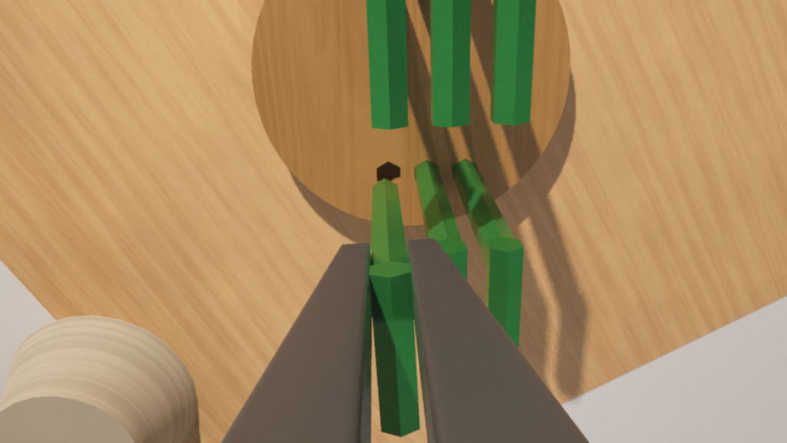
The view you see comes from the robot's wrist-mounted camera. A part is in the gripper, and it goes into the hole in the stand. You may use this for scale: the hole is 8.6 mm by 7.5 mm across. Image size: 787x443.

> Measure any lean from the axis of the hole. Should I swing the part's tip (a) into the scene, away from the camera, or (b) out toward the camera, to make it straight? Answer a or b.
b
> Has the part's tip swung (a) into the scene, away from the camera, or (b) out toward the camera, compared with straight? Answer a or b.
a
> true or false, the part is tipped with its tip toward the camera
false
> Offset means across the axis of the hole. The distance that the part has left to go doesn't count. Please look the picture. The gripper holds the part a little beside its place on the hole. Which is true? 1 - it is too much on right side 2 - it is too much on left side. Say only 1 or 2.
2
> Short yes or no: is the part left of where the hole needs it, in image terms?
Yes
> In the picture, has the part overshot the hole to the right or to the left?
It has overshot to the left.
